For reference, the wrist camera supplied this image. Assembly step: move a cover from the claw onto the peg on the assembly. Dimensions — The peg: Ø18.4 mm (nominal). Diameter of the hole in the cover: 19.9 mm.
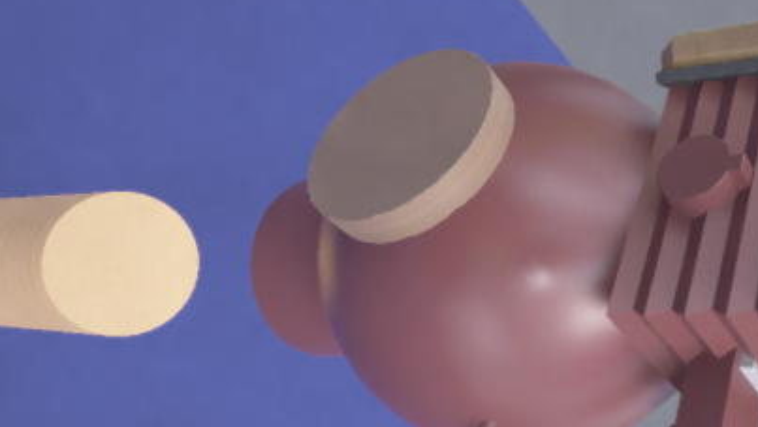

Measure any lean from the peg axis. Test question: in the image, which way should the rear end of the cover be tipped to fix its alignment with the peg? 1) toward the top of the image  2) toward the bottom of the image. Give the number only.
2
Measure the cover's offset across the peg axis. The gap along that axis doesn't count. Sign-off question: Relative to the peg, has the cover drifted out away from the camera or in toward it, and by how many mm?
Out away from the camera, 11.1 mm
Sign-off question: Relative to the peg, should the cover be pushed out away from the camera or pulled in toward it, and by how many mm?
In toward the camera, 11.1 mm
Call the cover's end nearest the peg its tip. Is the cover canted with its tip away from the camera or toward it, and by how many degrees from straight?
Tip toward the camera, 3°
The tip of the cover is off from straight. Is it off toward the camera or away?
toward
